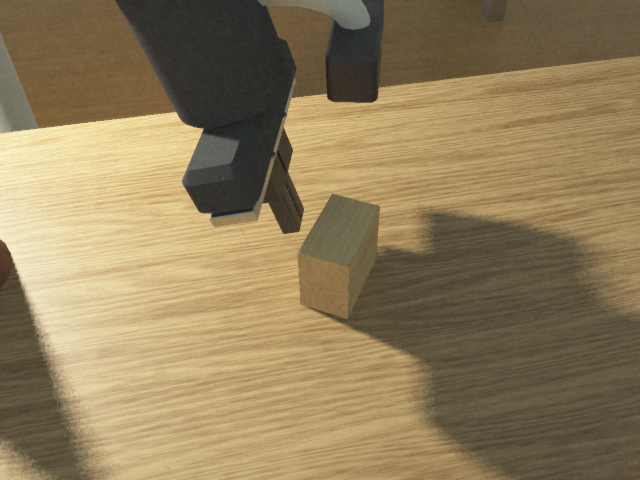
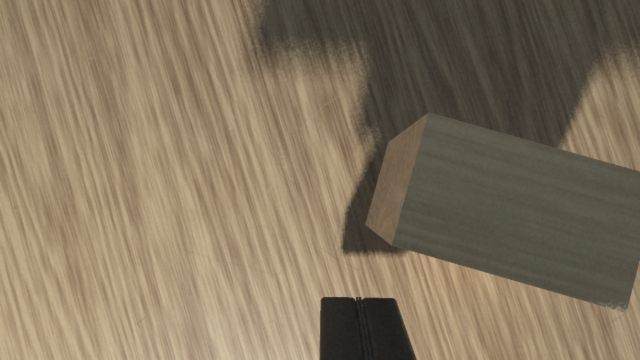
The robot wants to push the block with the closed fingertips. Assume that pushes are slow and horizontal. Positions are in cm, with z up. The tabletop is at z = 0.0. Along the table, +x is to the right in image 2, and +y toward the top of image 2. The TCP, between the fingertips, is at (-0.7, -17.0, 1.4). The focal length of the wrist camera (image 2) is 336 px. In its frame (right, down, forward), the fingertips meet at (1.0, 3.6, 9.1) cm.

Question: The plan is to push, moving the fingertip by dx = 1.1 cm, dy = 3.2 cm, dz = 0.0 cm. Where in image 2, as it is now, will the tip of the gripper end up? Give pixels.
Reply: (395, 193)

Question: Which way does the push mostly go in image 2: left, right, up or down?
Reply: up

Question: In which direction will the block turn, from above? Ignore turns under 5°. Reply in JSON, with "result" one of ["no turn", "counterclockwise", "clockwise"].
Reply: {"result": "clockwise"}
